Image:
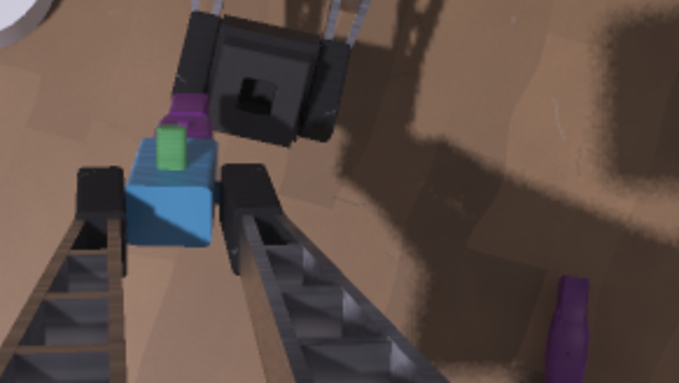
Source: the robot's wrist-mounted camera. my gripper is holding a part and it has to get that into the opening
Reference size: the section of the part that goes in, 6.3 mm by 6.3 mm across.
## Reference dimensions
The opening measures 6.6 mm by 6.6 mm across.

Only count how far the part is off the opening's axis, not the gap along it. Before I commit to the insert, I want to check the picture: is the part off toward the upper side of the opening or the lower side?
It's off toward the upper side in the picture.
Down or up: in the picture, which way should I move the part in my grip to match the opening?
down
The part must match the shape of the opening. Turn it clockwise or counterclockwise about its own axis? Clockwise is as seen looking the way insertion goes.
clockwise
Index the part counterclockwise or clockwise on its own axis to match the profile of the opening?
clockwise
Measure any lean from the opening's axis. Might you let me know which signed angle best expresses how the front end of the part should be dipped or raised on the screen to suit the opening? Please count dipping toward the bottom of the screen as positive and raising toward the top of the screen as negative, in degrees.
+2°
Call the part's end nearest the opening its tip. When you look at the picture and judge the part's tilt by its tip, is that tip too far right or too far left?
The tip is too far left.
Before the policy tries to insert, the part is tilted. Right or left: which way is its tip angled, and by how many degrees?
Left, 2 degrees
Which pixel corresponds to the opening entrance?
(256, 97)
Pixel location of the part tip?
(190, 111)
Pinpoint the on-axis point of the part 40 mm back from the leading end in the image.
(173, 192)
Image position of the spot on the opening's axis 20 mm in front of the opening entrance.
(251, 124)
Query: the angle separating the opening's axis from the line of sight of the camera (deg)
14°
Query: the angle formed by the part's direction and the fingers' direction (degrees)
8°
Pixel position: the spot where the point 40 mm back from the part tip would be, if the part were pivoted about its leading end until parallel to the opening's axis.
(164, 180)
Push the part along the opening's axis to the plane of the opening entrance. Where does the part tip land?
(202, 81)
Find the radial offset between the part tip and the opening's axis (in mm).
10.8 mm
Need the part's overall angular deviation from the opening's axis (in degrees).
3°
